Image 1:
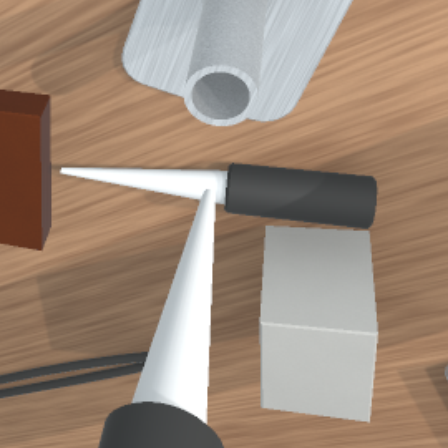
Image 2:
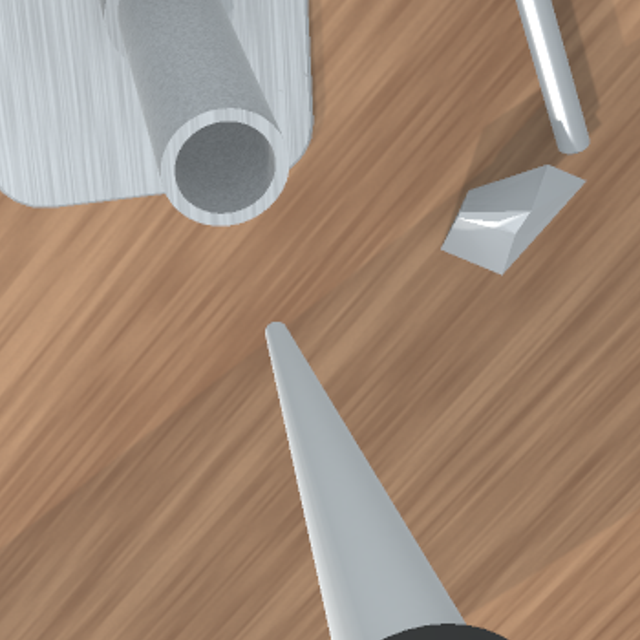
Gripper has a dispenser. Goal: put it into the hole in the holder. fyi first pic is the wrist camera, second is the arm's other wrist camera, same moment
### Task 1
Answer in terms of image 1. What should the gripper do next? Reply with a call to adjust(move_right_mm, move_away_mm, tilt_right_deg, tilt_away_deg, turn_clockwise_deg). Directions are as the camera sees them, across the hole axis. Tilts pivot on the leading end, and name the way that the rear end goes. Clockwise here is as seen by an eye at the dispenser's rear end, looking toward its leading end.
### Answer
adjust(-0.8, 0.9, 1, -1, 0)
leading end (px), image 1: (209, 193)
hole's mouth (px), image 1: (220, 96)
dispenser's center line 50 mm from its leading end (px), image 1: (169, 408)
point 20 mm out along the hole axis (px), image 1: (212, 146)
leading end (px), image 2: (275, 331)
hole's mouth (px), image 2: (225, 168)
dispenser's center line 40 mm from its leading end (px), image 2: (374, 577)
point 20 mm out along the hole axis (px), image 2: (252, 244)
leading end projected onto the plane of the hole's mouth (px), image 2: (221, 176)
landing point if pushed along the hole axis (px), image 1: (224, 93)
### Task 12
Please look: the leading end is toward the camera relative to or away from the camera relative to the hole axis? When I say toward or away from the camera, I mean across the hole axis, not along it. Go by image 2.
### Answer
away
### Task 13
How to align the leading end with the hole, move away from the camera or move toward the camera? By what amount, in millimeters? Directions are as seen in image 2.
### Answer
toward, 0.9 mm
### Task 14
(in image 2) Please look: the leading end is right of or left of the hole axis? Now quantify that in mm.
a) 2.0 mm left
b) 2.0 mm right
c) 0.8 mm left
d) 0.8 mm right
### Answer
c
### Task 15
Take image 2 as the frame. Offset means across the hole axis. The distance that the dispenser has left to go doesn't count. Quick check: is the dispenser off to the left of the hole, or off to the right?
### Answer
It's off to the left.
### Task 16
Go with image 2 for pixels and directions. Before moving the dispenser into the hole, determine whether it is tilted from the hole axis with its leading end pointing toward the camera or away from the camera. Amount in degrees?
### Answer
away, 1°
